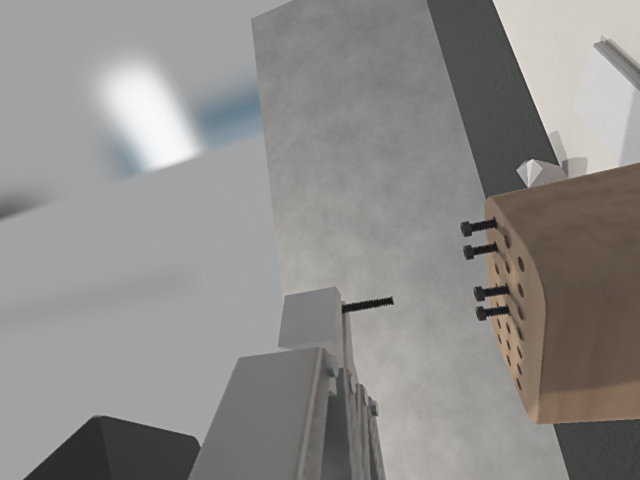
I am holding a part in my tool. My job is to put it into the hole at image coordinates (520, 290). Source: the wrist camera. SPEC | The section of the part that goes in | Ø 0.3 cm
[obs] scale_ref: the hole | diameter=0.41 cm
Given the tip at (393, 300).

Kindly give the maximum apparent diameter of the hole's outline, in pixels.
16 px
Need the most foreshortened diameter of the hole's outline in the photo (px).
4 px
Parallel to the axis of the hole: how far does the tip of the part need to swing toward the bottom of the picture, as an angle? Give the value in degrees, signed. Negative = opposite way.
+0.7
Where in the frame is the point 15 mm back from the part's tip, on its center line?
(345, 308)
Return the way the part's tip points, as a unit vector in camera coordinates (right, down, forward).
[0.95, -0.22, -0.22]
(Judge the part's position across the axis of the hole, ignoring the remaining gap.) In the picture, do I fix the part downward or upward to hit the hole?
Fix it downward in the picture.
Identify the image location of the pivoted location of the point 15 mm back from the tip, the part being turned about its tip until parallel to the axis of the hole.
(346, 307)
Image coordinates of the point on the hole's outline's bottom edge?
(522, 298)
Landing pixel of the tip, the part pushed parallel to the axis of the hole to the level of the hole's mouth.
(513, 280)
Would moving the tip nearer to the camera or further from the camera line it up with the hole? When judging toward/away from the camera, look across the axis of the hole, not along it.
nearer
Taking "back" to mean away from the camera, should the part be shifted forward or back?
forward
